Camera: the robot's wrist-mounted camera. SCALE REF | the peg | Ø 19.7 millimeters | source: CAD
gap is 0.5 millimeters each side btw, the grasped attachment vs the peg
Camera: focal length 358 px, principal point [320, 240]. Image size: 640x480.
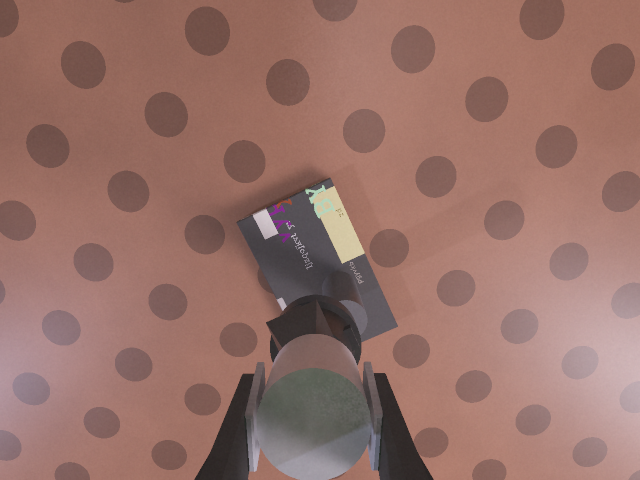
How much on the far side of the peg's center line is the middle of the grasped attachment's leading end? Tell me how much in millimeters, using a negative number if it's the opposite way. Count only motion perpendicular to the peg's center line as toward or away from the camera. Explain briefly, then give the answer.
Leading end at [316, 336], peg at [345, 320]
Gap along the axis ≈ 29.3 mm
Pushed straight on, it lands at [316, 305]
Its miss has a component of 18.2 px towards the camera
Scale that way ≈ 2.09 px/mm
Offset = 18.2 / 2.09 = 8.7 mm
Final answer: -8.7

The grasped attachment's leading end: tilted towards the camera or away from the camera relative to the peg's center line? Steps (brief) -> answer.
If it were straight, the grasped attachment would be seen about 27° from end-on
It's seen about 17° from end-on
Its rear end leans 27 - 17 = 10° towards the camera, so its leading end points away from the camera
Final answer: Away

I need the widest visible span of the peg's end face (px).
44 px

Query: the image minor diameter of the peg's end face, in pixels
40 px

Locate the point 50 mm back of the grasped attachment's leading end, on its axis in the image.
[314, 403]

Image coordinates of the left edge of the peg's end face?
[323, 322]

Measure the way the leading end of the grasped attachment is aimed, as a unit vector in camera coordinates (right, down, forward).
[0.00, -0.04, 1.00]

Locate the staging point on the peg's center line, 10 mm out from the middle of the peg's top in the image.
[347, 330]

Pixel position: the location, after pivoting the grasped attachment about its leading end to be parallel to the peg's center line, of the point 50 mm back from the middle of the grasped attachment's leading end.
[315, 437]
